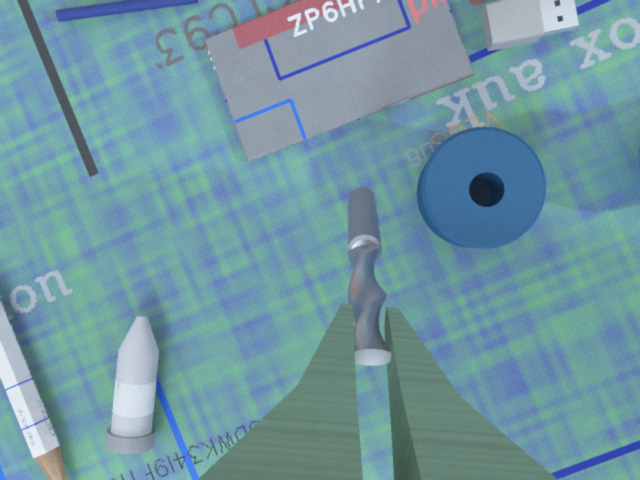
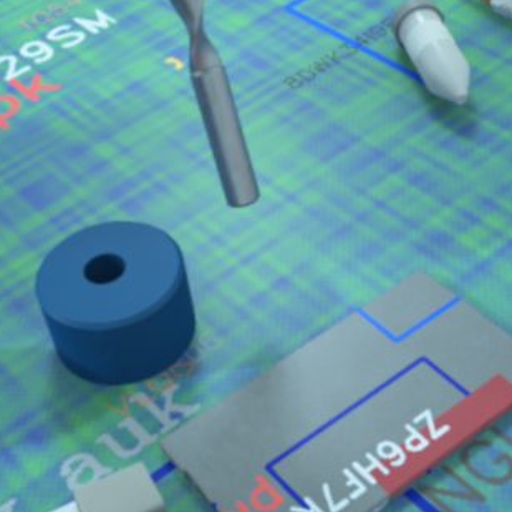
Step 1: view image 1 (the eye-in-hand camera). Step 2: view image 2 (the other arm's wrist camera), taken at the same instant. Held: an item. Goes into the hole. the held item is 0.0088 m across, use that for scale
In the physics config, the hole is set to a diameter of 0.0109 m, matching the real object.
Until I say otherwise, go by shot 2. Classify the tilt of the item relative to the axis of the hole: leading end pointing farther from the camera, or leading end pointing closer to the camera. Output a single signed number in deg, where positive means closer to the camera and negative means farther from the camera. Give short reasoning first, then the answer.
If it were straight, the item would be seen about 49° from end-on
It's seen about 74° from end-on
Its tail end leans 74 - 49 = 25° farther from the camera, so its leading end points closer to the camera
=> 25

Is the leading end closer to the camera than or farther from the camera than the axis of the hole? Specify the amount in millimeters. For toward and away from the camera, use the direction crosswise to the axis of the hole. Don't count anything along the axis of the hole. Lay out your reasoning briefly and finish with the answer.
Leading end at [244, 202], hole at [104, 268]
Gap along the axis ≈ 5.5 mm
Pushed straight in, it lands at [246, 218]
Its miss has a component of 19.4 px farther from the camera
Scale that way ≈ 2.68 px/mm
Offset = 19.4 / 2.68 = 7.2 mm
=> 7.2 mm farther

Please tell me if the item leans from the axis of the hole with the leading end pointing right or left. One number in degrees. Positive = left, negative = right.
-5

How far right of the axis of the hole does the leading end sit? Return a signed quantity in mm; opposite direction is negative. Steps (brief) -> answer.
Leading end at [244, 202], hole at [104, 268]
Gap along the axis ≈ 5.5 mm
Pushed straight in, it lands at [246, 218]
Its miss has a component of 149.5 px right
Scale that way ≈ 3.92 px/mm
Offset = 149.5 / 3.92 = 38.1 mm
=> 38.1
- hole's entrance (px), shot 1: [486, 189]
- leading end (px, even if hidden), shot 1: [361, 199]
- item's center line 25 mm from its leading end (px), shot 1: [363, 234]
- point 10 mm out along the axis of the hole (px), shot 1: [493, 186]
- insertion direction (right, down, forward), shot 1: [0.10, 0.00, 1.00]
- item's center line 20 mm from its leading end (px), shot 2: [223, 127]
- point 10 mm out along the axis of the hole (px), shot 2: [96, 239]
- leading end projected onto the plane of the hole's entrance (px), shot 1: [362, 200]

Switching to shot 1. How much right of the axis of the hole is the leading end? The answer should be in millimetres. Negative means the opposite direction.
-38.7

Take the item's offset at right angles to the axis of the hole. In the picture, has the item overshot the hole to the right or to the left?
It has overshot to the left.
